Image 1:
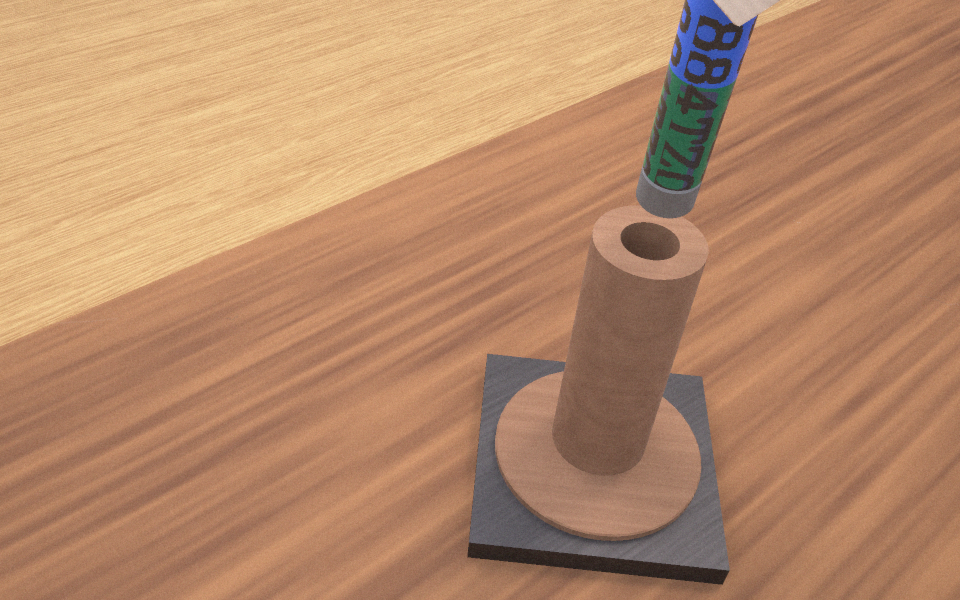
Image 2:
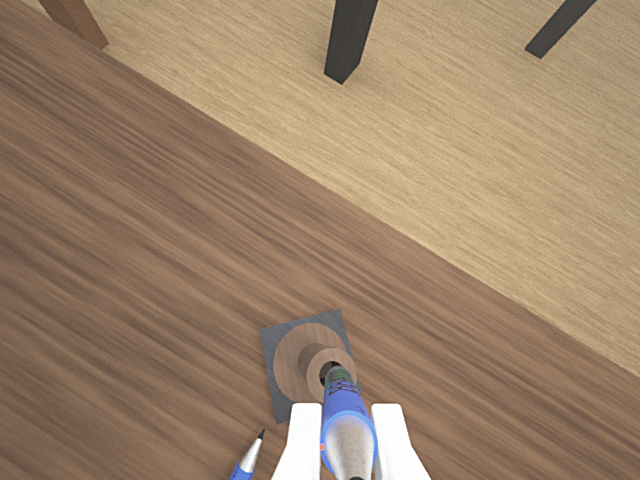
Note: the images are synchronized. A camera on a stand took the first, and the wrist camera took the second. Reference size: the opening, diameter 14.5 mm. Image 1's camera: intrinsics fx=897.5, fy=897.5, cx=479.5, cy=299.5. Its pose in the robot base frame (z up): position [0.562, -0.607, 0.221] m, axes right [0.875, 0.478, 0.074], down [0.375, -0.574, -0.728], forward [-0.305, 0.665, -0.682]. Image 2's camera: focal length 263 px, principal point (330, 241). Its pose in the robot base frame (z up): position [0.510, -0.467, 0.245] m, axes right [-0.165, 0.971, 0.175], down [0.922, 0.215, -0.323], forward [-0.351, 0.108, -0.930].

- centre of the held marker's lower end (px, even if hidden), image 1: (664, 199)
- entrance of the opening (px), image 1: (650, 240)
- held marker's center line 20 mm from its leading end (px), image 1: (683, 135)
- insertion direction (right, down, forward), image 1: [-0.07, 0.73, 0.68]
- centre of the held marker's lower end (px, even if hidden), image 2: (338, 380)
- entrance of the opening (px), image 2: (332, 375)
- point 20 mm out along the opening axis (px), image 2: (339, 381)
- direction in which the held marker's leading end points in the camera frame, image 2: [0.00, 0.30, 0.95]
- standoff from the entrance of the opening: 11.9 mm
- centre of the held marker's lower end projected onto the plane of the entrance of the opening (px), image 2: (334, 376)
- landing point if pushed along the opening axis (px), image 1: (654, 238)

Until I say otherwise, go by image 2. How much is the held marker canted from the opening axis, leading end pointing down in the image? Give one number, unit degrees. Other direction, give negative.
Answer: -1

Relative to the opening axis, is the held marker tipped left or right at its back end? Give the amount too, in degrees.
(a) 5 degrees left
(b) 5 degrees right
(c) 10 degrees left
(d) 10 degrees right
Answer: c

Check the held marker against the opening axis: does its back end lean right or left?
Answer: left

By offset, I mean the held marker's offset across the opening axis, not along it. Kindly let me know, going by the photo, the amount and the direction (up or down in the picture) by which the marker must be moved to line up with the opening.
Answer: Up, 0.7 mm

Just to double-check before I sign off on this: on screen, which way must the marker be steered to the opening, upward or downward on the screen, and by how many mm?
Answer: Upward, 0.7 mm

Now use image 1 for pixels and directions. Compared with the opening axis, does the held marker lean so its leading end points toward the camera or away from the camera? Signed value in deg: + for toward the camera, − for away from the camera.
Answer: -10

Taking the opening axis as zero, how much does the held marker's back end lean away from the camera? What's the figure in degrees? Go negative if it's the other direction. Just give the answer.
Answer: -10

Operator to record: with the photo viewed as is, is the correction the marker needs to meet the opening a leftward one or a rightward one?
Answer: Leftward

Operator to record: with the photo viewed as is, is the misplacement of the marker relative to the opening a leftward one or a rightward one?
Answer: Rightward
